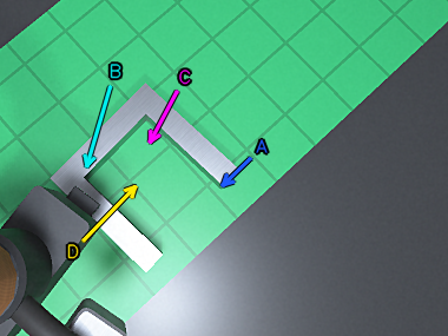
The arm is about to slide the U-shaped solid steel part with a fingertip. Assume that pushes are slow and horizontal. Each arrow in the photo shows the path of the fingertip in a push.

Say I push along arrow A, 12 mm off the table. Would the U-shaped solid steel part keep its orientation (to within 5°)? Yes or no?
No
